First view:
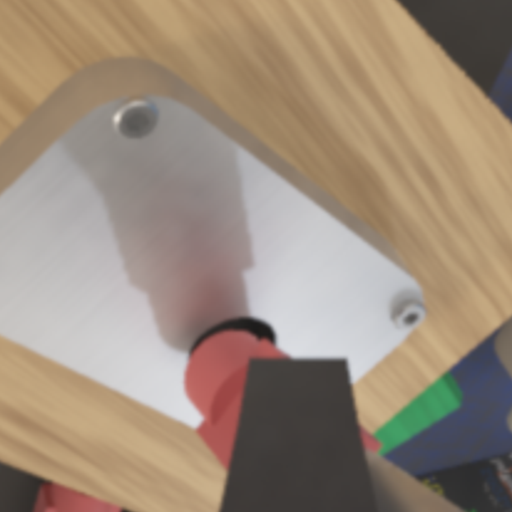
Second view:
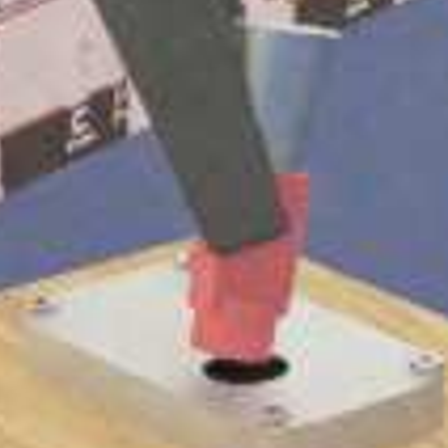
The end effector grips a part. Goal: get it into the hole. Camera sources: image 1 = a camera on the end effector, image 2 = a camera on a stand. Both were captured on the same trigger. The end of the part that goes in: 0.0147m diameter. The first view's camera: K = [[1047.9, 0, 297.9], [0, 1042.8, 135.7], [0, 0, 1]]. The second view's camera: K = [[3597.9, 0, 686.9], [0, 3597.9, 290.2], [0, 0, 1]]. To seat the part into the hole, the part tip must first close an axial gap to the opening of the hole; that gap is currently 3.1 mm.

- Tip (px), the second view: (229, 352)
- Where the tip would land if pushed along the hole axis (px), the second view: (230, 368)
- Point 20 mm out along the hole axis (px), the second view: (242, 262)
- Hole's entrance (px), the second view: (246, 367)
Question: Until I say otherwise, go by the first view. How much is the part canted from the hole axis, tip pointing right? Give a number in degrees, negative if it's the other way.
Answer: -13
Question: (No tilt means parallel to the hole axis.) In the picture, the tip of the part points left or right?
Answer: left
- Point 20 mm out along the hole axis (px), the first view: (271, 444)
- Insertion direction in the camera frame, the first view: [-0.34, -0.55, 0.76]
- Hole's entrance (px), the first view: (233, 351)
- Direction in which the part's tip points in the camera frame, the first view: [-0.51, -0.32, 0.80]
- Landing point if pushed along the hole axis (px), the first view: (217, 355)
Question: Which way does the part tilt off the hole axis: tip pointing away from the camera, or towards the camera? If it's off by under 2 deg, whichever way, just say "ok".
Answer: Away
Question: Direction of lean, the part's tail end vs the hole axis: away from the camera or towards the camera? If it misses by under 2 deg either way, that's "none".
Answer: Towards
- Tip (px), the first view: (222, 368)
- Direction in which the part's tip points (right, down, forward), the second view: [-0.19, 0.97, 0.14]
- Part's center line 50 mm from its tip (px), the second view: (278, 76)
